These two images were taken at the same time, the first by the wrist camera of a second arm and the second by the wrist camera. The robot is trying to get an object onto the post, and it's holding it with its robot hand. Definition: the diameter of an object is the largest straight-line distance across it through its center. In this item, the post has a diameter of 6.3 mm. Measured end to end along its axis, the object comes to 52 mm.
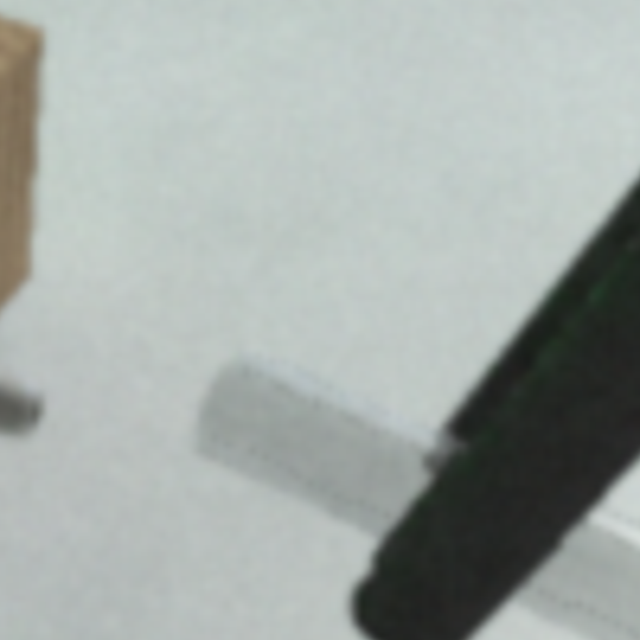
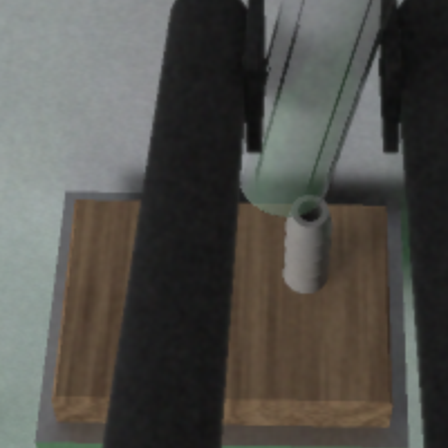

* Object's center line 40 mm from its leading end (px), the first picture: (622, 584)
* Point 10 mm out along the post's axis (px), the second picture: (312, 169)
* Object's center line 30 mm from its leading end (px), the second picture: (330, 21)
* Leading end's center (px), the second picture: (282, 178)
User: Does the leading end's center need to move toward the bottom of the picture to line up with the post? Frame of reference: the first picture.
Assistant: Yes
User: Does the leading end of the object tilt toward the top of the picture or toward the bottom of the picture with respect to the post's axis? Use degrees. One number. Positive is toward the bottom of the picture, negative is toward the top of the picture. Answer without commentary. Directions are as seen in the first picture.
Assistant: -5.5
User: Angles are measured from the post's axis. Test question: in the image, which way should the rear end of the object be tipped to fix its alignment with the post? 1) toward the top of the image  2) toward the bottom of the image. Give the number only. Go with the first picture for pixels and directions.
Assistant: 1
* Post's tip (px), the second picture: (310, 211)
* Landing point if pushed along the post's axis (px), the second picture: (280, 252)
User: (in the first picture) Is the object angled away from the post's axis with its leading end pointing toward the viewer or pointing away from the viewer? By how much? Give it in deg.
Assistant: Away, 6.1°
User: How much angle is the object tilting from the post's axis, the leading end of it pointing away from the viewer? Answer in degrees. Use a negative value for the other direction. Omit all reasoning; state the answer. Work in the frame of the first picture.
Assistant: 6.1
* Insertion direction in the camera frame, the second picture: [-0.04, 0.59, 0.80]
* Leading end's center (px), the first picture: (224, 400)
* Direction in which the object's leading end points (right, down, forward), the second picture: [-0.18, 0.59, 0.79]
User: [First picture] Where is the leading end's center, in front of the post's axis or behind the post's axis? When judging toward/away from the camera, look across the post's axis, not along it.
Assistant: In front
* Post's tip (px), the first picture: (34, 415)
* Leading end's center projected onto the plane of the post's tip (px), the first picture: (55, 343)
